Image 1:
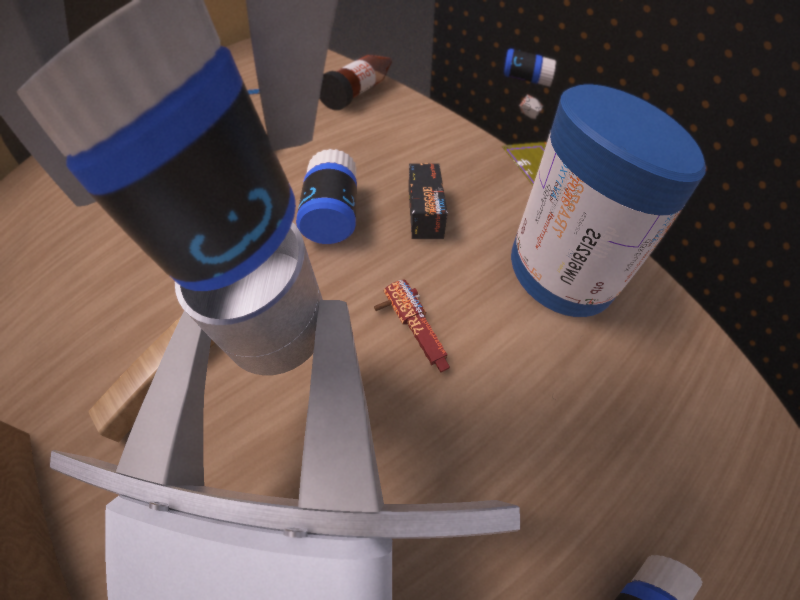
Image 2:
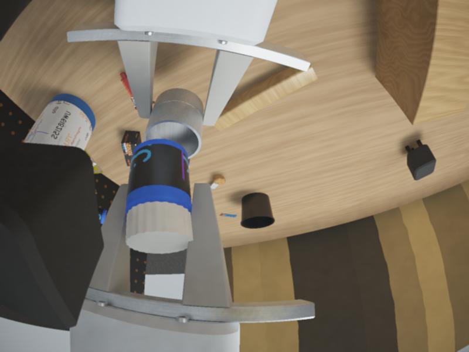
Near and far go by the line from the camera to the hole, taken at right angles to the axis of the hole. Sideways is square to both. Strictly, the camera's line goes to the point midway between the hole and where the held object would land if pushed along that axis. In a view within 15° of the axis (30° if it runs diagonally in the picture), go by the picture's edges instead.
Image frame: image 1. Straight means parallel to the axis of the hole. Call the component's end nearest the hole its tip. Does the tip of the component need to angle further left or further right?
Further left
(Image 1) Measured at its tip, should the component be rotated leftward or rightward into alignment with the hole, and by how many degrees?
Leftward, 6.8°
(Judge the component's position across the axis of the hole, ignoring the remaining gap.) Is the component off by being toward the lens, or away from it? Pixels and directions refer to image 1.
Toward the lens, 5 mm.
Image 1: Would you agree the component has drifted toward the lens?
Yes
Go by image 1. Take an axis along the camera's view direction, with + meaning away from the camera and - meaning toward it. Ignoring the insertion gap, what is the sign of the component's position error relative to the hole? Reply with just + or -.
-
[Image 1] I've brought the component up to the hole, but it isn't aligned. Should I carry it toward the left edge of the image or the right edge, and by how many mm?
The left edge, 2 mm
